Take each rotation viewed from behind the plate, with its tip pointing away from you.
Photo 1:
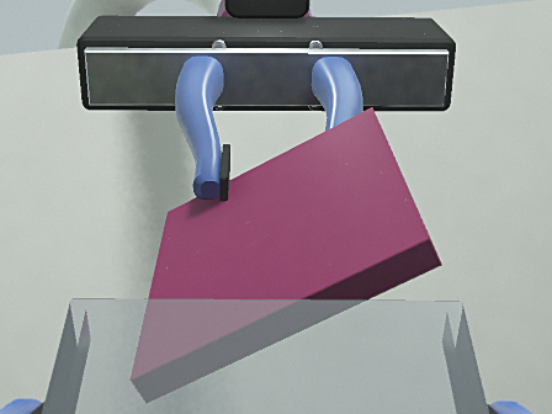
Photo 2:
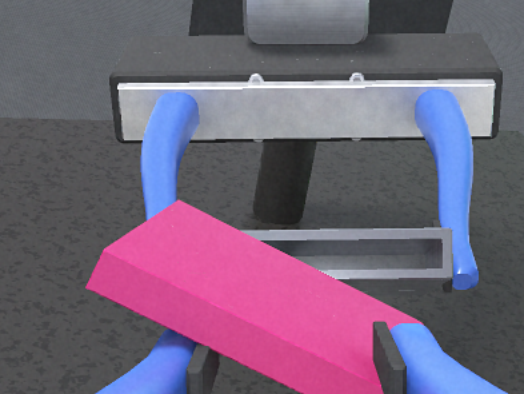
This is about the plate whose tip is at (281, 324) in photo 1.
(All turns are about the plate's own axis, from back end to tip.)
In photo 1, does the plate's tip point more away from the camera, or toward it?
Toward
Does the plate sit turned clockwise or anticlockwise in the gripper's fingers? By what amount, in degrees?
Clockwise, 27.7 deg
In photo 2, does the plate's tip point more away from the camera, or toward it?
Away
